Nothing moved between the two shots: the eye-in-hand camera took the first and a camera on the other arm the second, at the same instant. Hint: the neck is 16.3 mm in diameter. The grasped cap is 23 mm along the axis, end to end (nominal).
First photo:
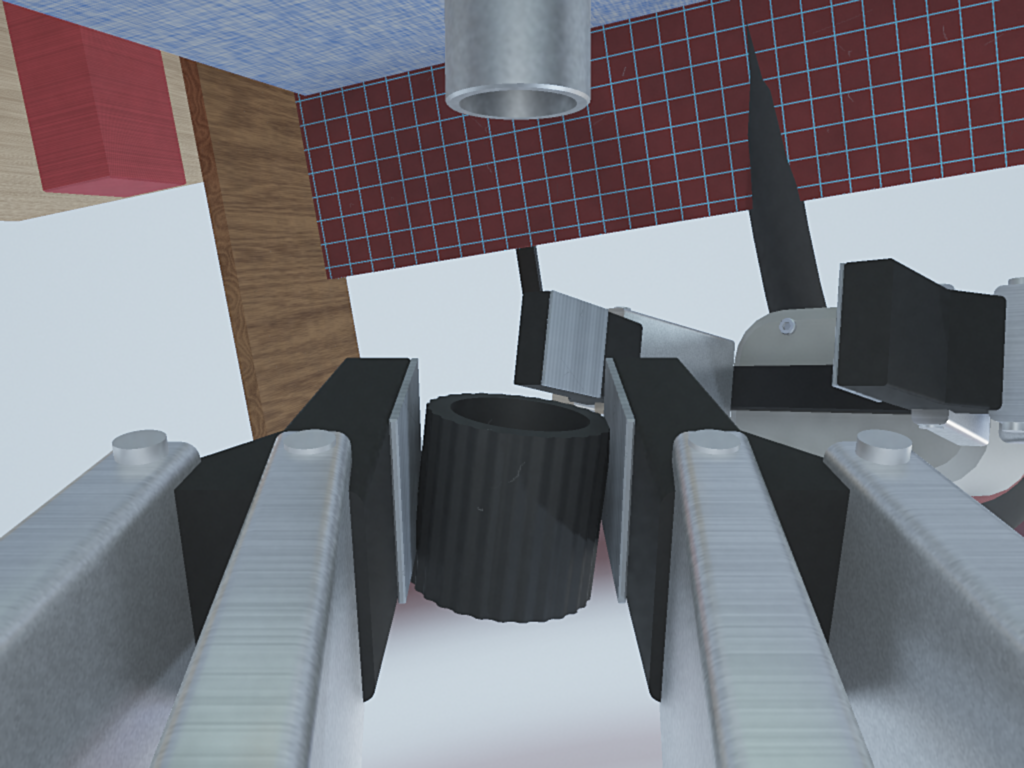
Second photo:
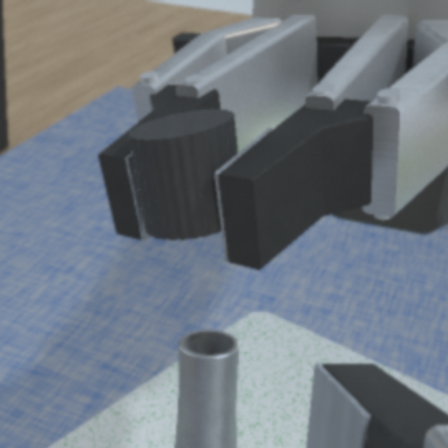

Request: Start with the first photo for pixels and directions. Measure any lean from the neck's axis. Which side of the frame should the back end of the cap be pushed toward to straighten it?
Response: Right
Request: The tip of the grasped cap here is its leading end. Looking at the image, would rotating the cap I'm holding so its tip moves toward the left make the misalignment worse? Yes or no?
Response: No
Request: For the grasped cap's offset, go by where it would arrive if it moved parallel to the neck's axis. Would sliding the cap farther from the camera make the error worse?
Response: Yes
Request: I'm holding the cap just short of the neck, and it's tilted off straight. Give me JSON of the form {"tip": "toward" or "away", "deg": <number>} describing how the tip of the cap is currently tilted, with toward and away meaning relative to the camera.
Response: {"tip": "toward", "deg": 5}
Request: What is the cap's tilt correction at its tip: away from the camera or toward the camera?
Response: The tip needs 5° away from the camera.
